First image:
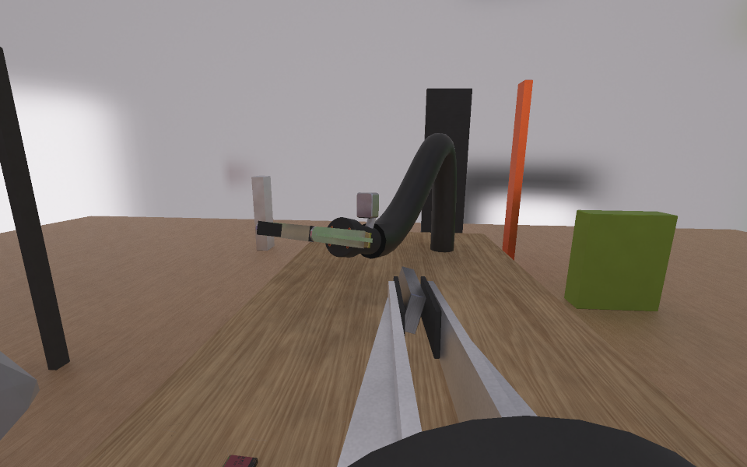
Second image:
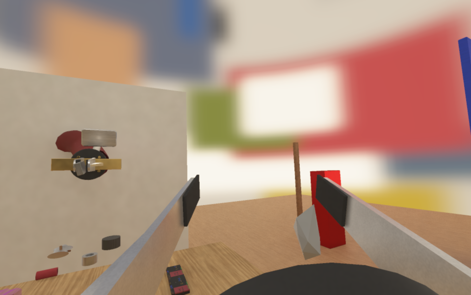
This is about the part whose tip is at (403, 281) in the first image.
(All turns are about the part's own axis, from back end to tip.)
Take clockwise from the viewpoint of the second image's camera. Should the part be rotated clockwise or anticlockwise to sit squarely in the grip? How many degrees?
Clockwise, 16 deg
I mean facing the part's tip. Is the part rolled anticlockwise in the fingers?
Yes
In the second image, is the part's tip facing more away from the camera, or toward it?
Toward
